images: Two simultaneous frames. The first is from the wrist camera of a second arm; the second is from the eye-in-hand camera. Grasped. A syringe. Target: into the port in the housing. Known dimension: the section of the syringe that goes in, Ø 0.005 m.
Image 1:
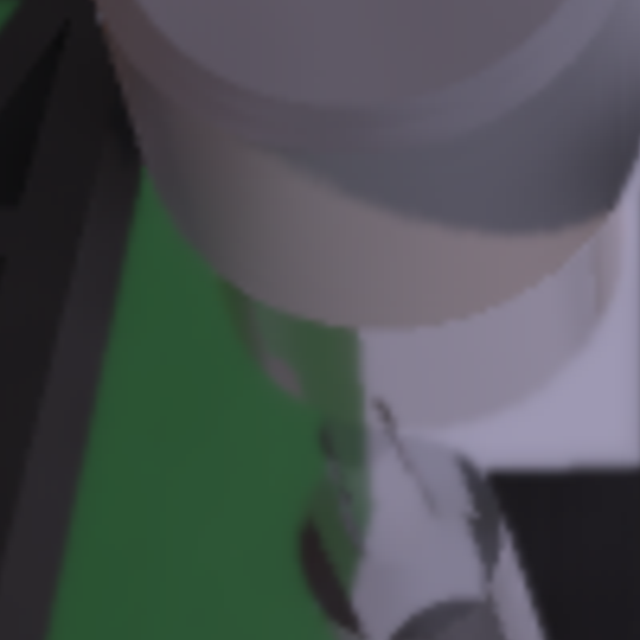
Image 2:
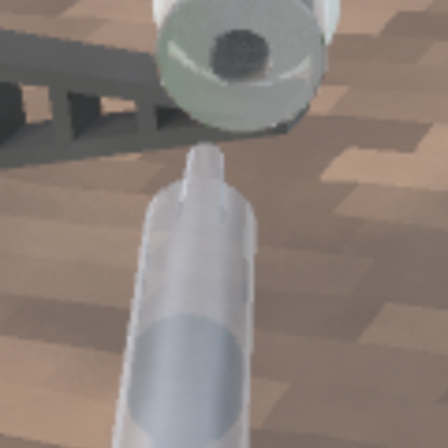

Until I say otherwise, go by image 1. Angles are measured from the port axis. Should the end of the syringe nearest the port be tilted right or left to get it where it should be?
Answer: right

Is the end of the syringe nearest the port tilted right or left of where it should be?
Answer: left

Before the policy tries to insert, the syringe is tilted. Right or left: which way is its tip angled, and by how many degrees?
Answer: Left, 4 degrees

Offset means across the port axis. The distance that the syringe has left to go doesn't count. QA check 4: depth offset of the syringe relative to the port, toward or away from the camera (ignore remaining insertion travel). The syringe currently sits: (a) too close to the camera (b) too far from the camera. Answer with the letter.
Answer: a

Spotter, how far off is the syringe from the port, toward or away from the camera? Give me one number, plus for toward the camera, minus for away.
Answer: +2.3 mm

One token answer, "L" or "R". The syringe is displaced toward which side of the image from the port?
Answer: L

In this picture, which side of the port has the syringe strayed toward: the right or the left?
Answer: It has strayed toward the left.
